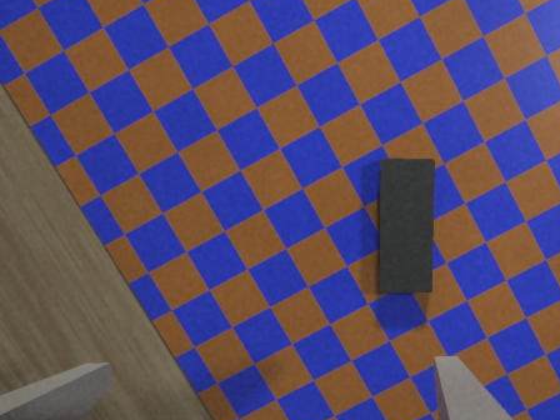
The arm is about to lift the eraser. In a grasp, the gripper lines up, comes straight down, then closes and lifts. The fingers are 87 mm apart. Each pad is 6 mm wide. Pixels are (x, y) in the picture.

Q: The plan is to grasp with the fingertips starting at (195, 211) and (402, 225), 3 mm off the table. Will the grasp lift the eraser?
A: No.
